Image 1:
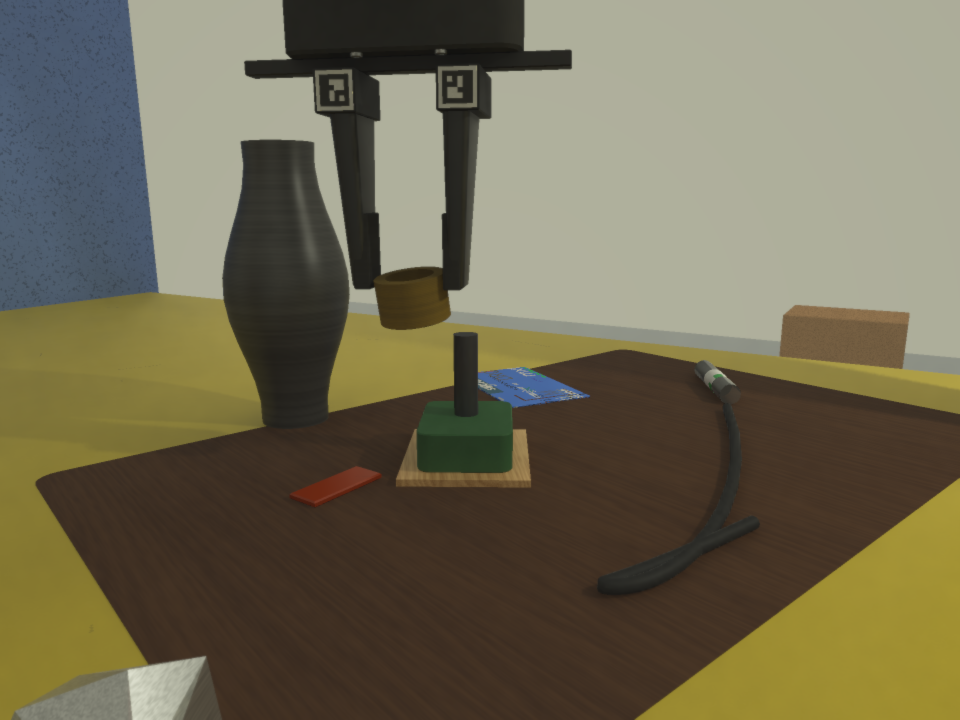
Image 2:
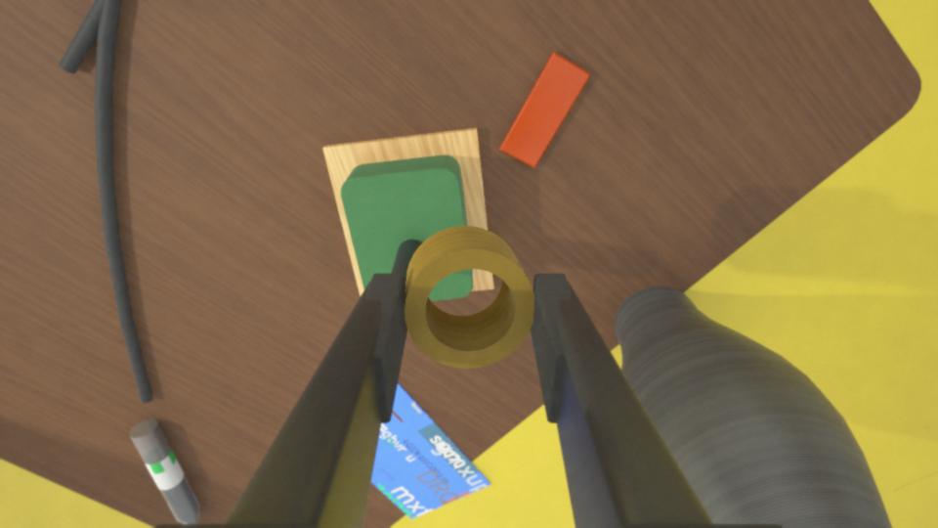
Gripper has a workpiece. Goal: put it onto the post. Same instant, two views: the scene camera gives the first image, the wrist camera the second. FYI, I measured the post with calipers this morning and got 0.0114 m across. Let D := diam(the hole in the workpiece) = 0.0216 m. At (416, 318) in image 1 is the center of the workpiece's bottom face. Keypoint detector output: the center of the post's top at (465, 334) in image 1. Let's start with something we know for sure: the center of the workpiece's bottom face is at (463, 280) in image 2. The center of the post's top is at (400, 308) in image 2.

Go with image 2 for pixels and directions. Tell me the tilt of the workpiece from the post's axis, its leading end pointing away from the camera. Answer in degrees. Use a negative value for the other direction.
+8.3
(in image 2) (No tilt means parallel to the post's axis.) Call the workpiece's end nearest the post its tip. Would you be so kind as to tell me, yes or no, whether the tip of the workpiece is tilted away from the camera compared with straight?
Yes
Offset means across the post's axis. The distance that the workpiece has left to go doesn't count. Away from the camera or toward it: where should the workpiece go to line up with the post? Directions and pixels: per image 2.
Away from it
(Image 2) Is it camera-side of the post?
Yes.
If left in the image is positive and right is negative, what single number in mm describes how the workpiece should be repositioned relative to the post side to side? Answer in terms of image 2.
+17.1 mm
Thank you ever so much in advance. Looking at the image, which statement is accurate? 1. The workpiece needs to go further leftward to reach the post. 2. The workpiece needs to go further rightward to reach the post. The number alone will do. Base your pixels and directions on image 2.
1
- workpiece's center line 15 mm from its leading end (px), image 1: (411, 286)
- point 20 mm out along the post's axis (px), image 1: (465, 290)
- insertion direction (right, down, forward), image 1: [0.01, 0.97, 0.22]
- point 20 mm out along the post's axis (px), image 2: (391, 349)
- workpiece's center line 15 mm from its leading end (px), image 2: (468, 303)
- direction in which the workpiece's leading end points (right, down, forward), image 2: [-0.10, -0.34, 0.93]
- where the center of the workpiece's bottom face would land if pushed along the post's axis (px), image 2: (463, 264)
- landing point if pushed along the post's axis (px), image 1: (416, 339)
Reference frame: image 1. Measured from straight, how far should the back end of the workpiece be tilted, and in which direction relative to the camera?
6.3°, away from the camera
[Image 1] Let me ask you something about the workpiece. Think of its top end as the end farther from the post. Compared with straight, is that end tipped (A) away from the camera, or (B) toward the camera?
B
